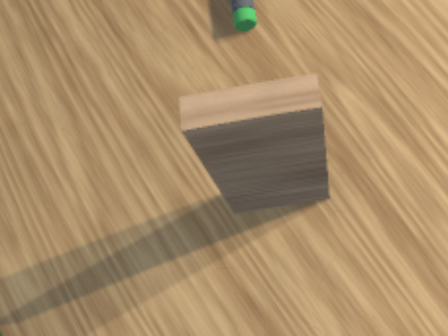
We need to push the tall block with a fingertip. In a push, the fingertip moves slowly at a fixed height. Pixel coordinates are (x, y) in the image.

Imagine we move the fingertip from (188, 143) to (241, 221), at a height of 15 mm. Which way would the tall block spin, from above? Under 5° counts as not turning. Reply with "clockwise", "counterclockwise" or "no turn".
counterclockwise
